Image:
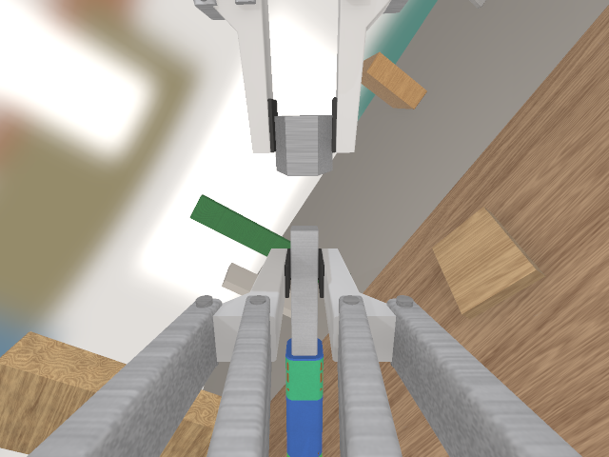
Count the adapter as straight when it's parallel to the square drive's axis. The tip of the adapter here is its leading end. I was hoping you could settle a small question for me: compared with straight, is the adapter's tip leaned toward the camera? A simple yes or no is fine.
No
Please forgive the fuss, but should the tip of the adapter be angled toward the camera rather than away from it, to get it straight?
Yes
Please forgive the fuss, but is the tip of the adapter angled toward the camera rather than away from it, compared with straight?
No
